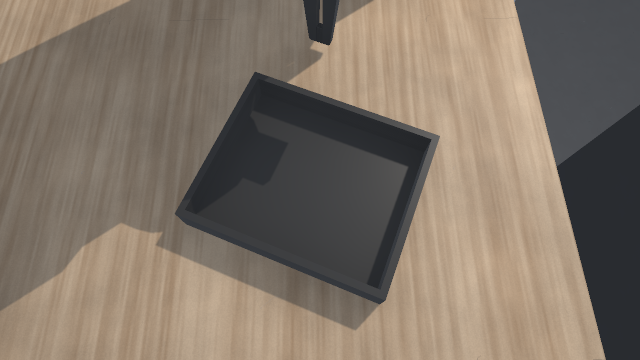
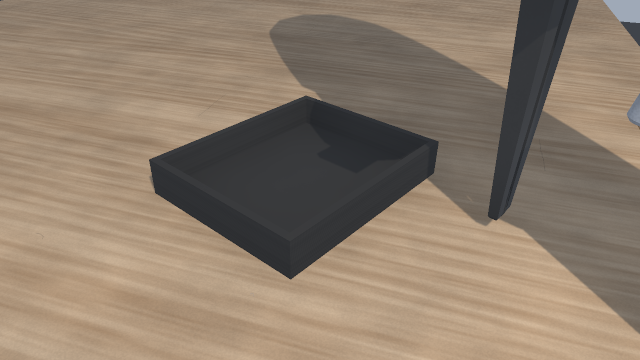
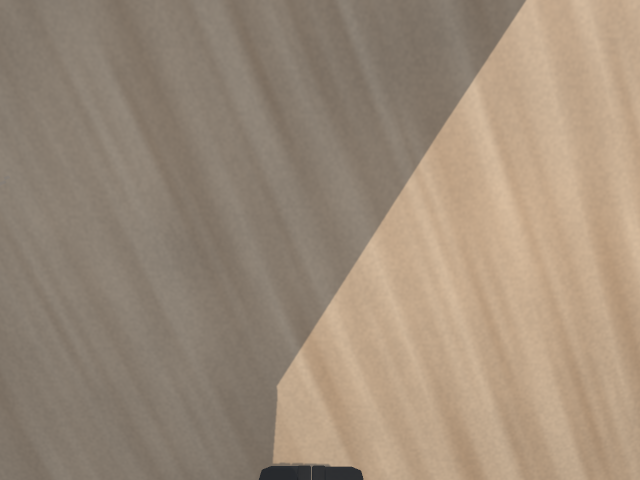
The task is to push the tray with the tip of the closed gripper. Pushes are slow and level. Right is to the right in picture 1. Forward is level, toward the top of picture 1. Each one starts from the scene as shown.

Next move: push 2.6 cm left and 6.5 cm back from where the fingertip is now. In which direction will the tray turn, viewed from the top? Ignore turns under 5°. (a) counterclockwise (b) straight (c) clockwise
a

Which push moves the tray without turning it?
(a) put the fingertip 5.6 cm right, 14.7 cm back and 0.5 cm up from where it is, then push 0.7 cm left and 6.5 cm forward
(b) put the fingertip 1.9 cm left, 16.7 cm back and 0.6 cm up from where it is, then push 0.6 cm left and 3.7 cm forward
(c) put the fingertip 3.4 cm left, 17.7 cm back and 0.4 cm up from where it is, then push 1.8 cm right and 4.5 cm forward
(c)

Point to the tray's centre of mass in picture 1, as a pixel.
[313, 182]

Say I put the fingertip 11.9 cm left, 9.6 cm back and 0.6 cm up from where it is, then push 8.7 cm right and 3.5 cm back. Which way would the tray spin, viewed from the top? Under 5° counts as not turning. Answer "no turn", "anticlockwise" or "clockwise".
anticlockwise

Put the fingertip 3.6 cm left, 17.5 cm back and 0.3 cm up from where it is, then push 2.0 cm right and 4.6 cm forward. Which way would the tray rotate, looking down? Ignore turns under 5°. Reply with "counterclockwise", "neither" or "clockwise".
neither

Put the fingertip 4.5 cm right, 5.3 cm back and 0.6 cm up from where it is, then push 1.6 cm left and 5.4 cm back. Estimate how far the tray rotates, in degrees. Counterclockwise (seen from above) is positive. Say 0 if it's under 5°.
-20

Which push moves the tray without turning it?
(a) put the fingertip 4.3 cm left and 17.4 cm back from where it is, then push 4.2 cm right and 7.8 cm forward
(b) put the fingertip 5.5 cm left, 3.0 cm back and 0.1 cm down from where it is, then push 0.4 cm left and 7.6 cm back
(a)

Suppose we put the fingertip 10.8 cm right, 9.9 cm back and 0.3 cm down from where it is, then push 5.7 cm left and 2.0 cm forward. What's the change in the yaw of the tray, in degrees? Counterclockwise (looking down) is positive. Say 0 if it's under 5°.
10
